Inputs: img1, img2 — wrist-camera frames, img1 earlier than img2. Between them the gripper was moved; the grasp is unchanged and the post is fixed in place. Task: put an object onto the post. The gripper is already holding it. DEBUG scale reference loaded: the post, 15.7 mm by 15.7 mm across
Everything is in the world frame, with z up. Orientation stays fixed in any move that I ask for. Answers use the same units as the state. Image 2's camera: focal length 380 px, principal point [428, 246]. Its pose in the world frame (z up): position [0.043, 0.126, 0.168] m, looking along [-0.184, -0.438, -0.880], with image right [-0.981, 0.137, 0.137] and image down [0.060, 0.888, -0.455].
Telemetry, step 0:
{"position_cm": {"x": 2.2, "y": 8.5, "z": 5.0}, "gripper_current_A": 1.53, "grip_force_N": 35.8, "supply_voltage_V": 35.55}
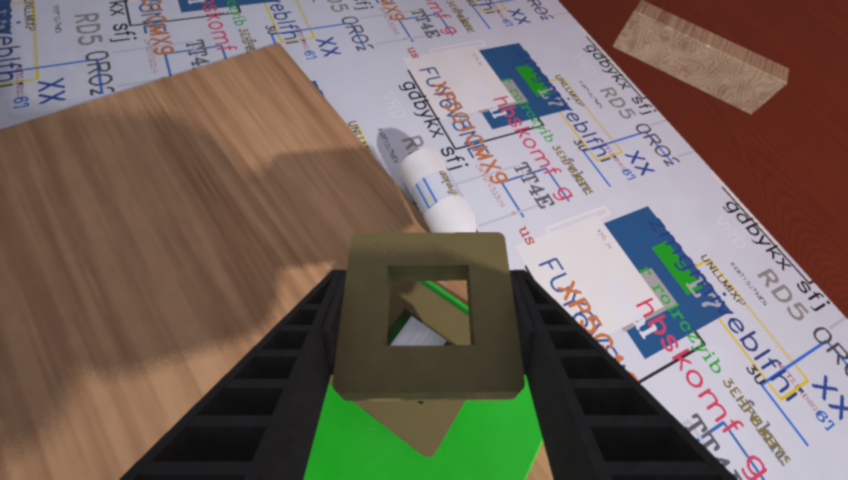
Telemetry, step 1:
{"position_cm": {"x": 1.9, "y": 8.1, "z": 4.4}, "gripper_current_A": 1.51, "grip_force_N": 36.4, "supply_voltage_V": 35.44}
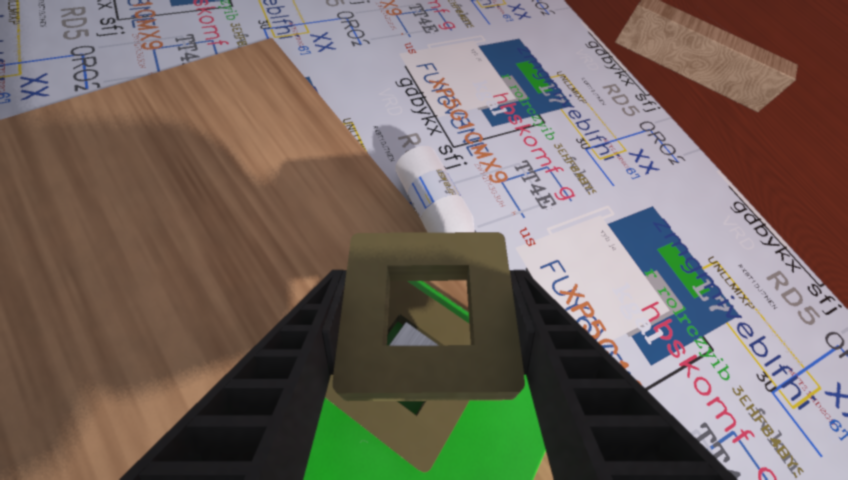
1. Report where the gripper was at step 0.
{"x": 2.2, "y": 8.5, "z": 5.0}
